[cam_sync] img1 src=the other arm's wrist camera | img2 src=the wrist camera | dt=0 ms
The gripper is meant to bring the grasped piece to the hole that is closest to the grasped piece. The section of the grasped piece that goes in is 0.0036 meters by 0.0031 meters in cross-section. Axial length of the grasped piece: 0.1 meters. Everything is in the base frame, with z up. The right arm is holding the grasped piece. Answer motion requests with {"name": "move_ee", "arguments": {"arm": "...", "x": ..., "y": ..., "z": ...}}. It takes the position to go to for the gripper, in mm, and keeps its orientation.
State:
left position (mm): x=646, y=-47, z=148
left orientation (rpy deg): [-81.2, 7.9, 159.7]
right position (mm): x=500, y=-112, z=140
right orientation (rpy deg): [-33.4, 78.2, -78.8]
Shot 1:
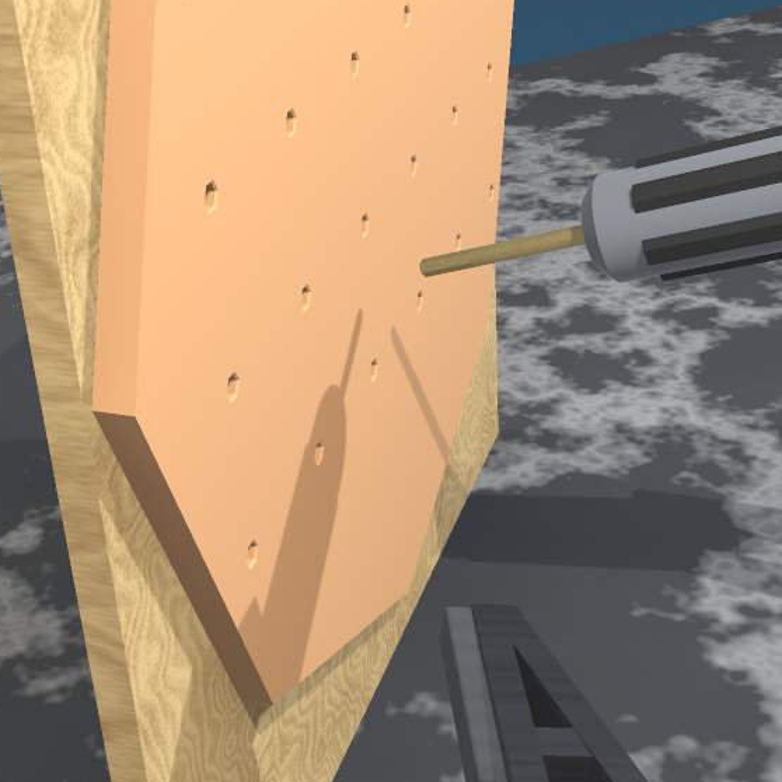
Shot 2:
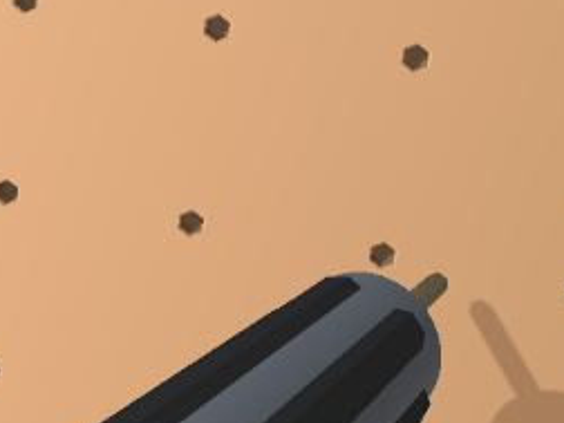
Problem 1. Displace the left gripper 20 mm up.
{"name": "move_ee", "arguments": {"arm": "left", "x": 646, "y": -47, "z": 168}}
